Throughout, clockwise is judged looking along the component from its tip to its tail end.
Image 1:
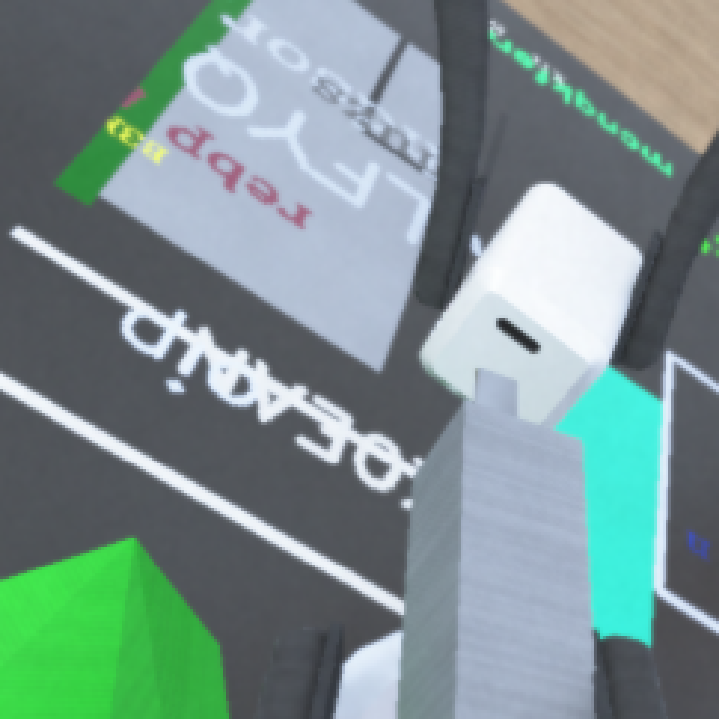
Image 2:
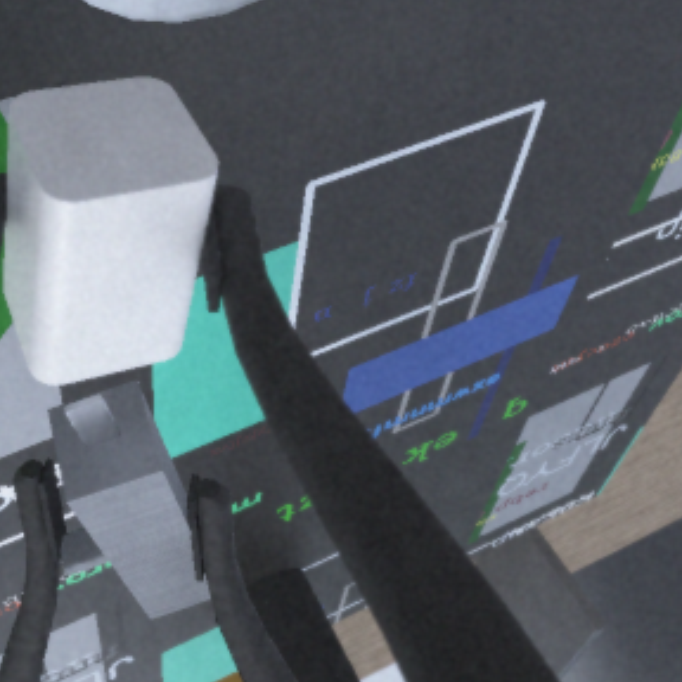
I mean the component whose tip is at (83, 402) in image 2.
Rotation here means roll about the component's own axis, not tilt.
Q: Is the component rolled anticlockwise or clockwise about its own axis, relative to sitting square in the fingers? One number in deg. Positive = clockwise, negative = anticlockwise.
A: -24.1

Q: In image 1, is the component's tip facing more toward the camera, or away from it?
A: away
